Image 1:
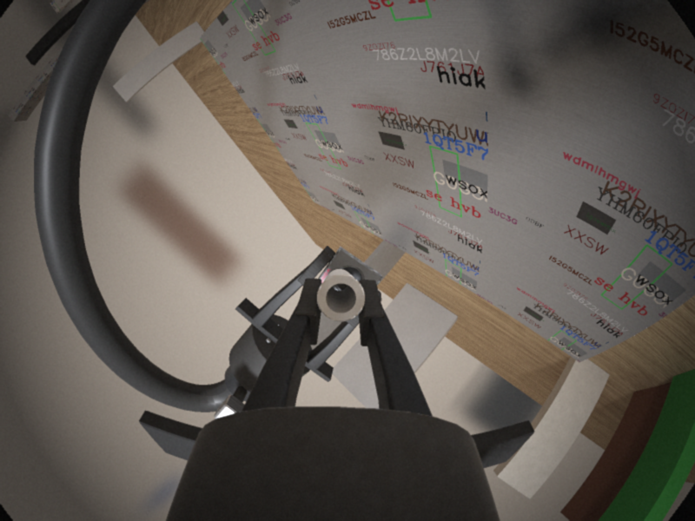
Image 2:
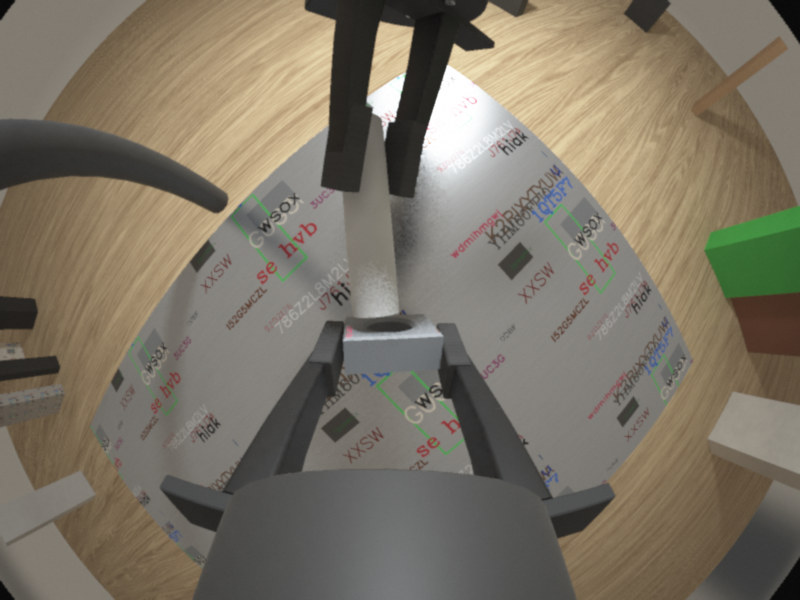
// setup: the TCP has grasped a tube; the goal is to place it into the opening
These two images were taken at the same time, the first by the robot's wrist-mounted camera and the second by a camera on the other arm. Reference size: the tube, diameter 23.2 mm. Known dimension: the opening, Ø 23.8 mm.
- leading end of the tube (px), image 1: (339, 282)
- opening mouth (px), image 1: (349, 280)
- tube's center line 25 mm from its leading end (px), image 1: (339, 284)
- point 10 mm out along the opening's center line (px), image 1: (349, 282)
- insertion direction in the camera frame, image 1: [0.00, -0.14, 0.99]
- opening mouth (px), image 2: (389, 324)
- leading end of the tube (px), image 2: (376, 313)
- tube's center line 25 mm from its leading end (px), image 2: (371, 263)
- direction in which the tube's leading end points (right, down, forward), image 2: [0.09, 0.99, 0.09]
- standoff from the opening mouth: 7.2 mm
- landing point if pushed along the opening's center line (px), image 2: (376, 327)
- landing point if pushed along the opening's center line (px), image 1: (339, 280)
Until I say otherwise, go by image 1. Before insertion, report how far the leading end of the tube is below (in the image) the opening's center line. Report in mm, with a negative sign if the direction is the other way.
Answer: 0.2
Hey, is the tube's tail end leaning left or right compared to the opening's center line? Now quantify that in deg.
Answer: 1° right
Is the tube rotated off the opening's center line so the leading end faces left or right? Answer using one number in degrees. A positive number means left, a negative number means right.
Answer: 1
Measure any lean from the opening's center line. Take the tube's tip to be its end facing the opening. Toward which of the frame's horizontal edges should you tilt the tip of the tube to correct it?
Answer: Toward the top edge
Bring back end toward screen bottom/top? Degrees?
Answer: Toward screen bottom, 8°
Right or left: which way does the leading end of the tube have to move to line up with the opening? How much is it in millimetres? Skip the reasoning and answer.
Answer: 8.8 mm right
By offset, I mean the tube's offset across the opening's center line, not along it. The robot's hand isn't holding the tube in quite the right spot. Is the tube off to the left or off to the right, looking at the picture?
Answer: It's off to the left.
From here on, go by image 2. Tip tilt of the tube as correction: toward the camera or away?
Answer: As correction, the tip should be tilted 7° away from the camera.
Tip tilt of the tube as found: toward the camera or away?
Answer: As found, the tip is tilted 7° toward the camera.
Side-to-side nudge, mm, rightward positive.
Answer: 6.7 mm
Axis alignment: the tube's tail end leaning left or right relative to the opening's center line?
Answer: left
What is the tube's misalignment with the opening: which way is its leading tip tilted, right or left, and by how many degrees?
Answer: Right, 5 degrees
